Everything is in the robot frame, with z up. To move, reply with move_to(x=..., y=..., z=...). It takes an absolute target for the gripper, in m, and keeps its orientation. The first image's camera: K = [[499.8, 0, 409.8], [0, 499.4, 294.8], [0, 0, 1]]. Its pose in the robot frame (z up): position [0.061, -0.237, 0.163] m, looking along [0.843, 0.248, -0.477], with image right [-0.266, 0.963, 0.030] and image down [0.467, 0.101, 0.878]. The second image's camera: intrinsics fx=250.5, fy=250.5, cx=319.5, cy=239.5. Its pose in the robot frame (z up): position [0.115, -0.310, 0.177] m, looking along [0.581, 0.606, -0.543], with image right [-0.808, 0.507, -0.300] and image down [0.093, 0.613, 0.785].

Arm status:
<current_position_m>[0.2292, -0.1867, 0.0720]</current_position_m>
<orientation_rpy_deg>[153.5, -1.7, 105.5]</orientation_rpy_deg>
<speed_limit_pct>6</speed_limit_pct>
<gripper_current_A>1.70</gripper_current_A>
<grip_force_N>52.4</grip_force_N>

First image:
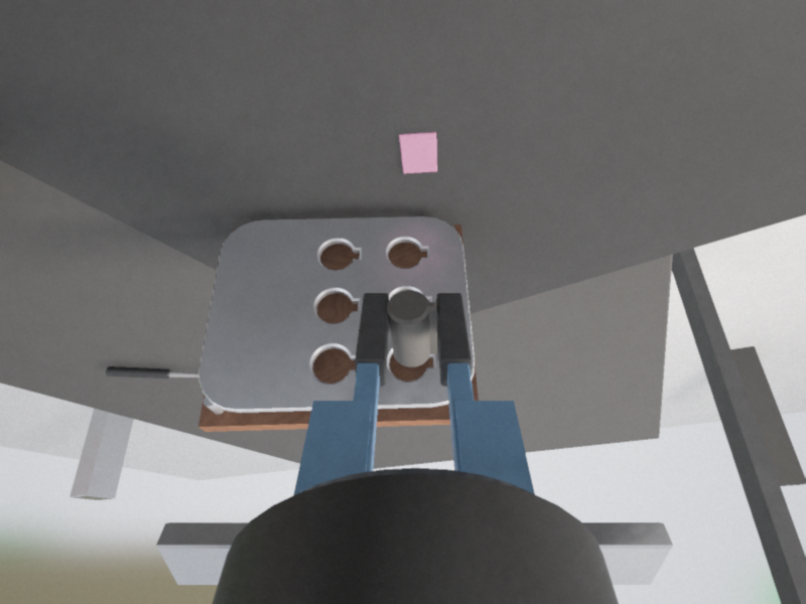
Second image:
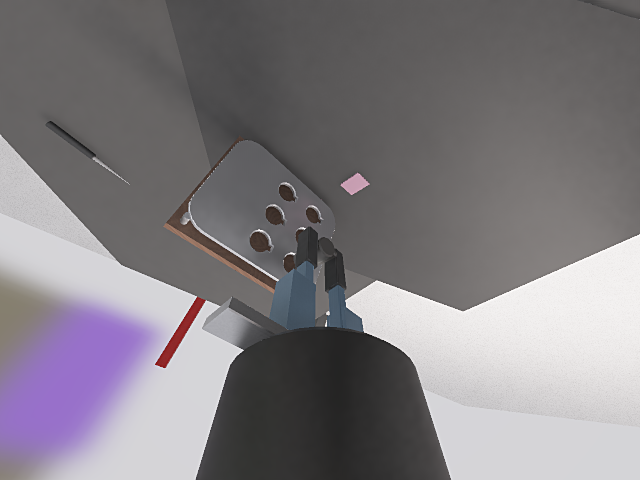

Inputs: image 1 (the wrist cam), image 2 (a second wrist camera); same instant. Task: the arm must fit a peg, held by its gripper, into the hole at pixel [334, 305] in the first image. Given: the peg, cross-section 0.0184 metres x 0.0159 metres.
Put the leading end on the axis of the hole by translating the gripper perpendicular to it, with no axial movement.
move_to(x=0.2384, y=-0.2205, z=0.0446)
